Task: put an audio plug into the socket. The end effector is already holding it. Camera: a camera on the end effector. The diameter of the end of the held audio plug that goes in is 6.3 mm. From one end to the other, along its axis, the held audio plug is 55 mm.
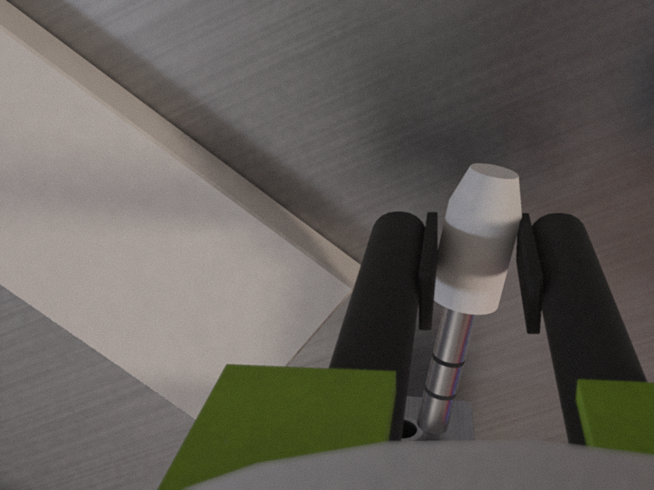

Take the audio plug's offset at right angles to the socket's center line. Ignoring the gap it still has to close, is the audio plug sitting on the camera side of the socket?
Yes
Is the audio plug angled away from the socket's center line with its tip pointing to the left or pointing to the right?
left
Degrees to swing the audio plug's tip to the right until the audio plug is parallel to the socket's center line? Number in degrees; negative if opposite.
+7.4
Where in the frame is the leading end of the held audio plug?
(431, 428)
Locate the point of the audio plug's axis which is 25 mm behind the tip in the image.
(457, 321)
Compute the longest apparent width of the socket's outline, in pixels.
34
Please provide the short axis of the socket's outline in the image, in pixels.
19
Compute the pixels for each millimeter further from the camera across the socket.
2.8
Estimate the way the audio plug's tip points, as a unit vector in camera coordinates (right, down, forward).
[-0.15, 0.91, 0.38]
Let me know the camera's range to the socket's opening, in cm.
16.8 cm
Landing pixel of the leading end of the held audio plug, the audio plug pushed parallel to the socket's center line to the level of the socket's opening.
(430, 434)
